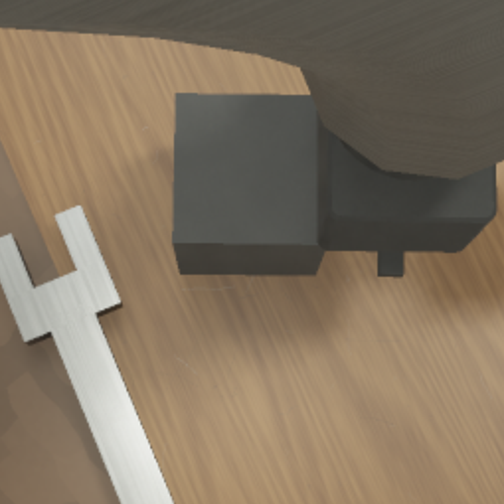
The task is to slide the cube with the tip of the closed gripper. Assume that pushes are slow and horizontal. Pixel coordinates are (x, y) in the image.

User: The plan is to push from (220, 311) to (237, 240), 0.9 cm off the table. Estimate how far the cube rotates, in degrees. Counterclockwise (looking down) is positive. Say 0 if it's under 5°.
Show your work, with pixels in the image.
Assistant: In the image, it goes mostly up.
The center of mass is at (249, 190). Projected to the push's height, it's at (248, 203).
The push's line passes through the center of mass.
Pushing up, through the center of mass, slides it with almost no turn.
Answer: 0
